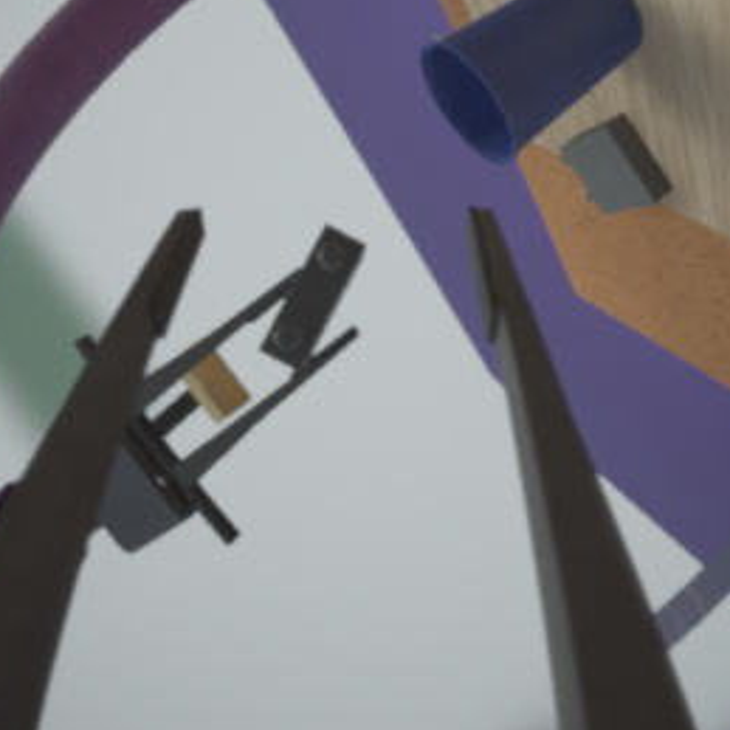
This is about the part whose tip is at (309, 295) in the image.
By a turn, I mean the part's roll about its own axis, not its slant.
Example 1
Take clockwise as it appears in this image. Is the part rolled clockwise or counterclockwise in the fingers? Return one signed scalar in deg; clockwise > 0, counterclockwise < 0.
-24
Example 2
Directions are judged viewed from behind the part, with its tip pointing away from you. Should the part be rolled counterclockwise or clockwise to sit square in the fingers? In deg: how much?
24 degrees counterclockwise
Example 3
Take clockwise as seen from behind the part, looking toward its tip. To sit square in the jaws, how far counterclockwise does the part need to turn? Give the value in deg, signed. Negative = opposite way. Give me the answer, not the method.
24
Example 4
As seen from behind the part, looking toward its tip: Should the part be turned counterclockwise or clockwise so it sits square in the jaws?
Counterclockwise
